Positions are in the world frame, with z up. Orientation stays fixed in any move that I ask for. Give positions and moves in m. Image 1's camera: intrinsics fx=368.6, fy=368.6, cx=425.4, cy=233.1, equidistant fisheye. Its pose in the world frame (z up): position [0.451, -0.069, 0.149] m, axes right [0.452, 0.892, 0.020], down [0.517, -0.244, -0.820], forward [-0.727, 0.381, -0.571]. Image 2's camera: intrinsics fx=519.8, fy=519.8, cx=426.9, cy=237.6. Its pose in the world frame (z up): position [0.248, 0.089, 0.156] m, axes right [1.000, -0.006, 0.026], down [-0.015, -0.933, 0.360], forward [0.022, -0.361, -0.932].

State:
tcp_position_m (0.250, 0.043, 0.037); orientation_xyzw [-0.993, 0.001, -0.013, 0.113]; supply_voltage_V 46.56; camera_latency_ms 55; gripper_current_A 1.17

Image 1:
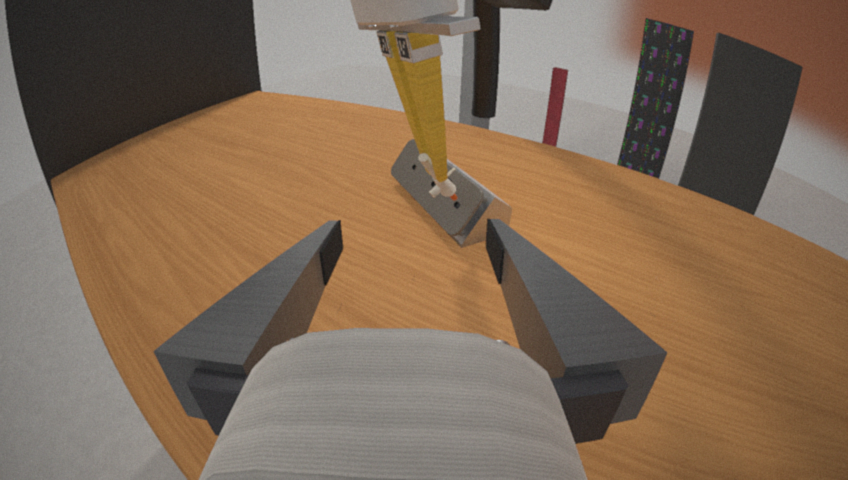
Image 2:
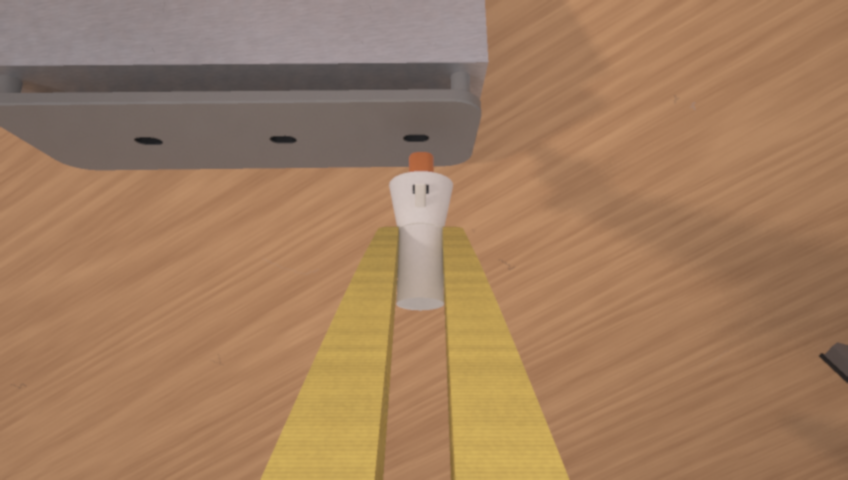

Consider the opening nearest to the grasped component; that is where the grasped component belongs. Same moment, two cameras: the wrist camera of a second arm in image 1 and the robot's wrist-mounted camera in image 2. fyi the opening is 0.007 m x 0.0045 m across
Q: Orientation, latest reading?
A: [-0.993, 0.001, -0.013, 0.113]
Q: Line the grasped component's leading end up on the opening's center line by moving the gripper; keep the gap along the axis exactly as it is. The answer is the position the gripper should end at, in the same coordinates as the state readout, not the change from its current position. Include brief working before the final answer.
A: Now at (0.250, 0.043, 0.037)
Move by (-0.001, -0.002, -0.003)
x: 0.250 - 0.001 = 0.249
y: 0.043 - 0.002 = 0.041
z: 0.037 - 0.003 = 0.034
Answer: (0.249, 0.041, 0.034)
